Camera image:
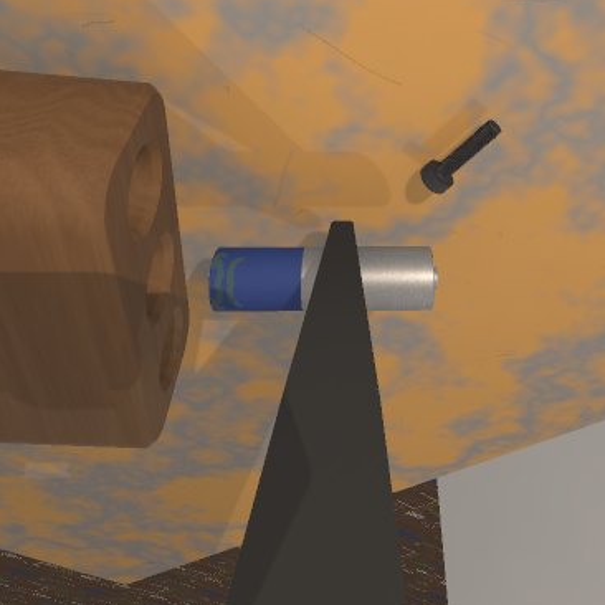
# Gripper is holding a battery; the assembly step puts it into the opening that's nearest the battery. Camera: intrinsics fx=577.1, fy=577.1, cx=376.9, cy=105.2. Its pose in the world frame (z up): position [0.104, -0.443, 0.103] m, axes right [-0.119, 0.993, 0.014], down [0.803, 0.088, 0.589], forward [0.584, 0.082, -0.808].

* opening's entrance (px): (160, 278)
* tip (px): (216, 278)
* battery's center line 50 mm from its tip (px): (431, 277)
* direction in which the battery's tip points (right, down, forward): [-1.00, 0.00, -0.02]
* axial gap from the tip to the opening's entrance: 12 mm
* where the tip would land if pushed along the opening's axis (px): (163, 275)
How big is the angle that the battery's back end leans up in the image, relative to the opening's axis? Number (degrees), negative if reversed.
4
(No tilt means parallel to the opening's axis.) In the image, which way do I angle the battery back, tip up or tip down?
Tip up
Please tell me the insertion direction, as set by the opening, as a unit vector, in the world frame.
[0.00, -1.00, 0.00]
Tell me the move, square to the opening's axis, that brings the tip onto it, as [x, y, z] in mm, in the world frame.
[-1.1, 0.0, 1.6]
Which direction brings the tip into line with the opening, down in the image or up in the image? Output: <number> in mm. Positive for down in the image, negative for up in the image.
1
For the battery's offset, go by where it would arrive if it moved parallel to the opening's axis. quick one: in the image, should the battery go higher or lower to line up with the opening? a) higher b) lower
b
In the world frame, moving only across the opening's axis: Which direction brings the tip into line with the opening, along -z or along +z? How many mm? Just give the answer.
+z, 2 mm
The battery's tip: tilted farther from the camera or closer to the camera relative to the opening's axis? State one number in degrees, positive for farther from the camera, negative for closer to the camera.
5
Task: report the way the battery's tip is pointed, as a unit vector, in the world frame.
[0.11, -0.99, 0.00]
